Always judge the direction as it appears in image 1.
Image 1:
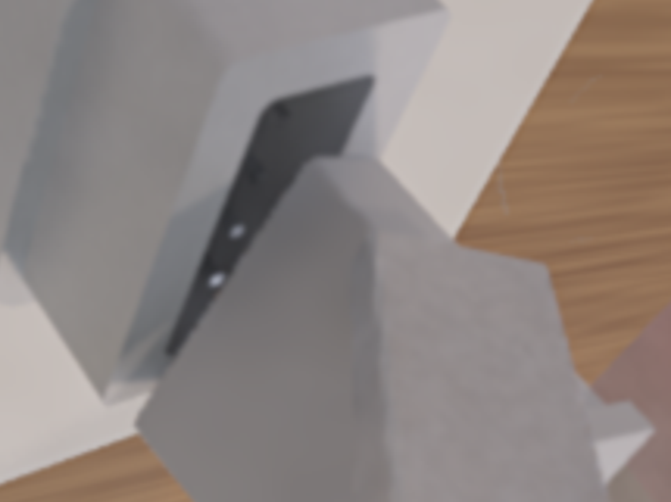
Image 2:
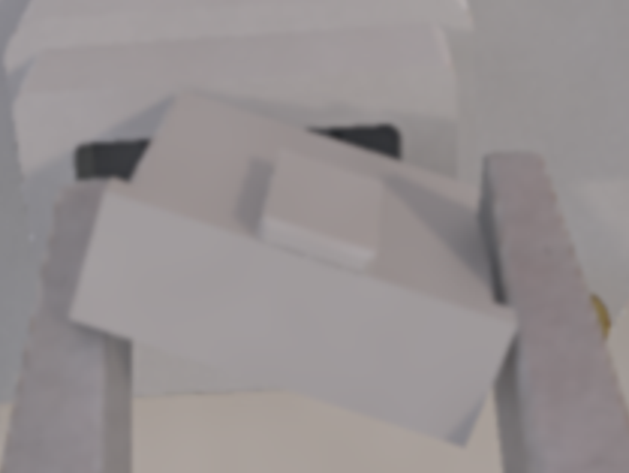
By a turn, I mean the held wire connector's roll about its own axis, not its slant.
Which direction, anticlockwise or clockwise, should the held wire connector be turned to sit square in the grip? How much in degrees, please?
Anticlockwise, 21 degrees
